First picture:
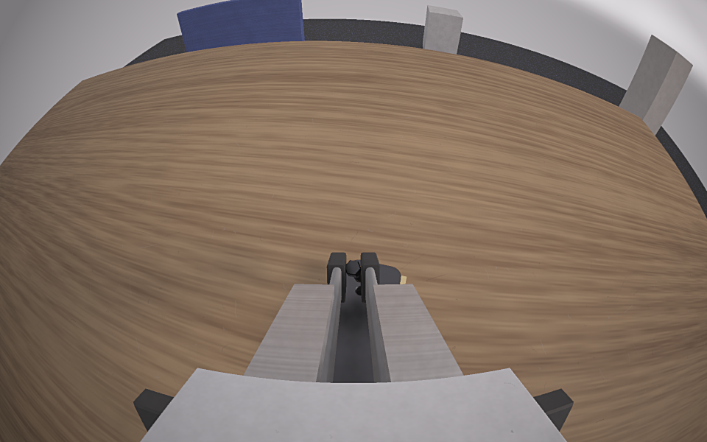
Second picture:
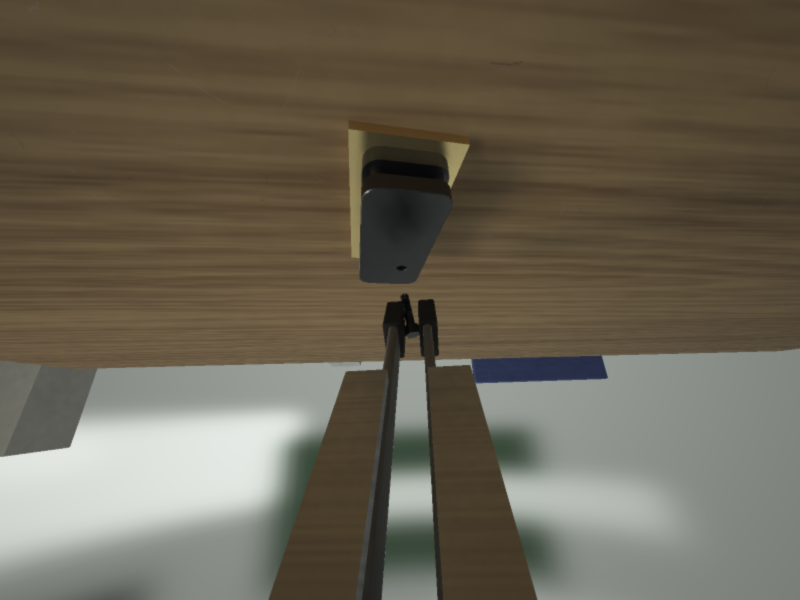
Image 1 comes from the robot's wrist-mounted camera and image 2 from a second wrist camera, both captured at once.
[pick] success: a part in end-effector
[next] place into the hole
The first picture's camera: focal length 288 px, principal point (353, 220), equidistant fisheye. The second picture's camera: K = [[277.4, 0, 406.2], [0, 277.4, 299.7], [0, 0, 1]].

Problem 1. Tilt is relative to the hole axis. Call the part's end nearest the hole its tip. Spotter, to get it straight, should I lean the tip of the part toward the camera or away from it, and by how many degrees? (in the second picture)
Toward the camera, 12.1°
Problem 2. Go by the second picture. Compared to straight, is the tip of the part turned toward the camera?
No
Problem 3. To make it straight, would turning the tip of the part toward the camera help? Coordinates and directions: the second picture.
Yes
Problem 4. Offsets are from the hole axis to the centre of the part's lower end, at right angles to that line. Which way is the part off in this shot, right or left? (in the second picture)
It's off to the right.
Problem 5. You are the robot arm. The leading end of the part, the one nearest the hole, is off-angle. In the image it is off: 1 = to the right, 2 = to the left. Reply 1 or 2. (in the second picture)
2
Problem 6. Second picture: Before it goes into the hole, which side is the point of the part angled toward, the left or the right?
It's angled toward the left.
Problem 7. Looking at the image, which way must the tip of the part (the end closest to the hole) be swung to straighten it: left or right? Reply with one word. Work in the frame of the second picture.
right
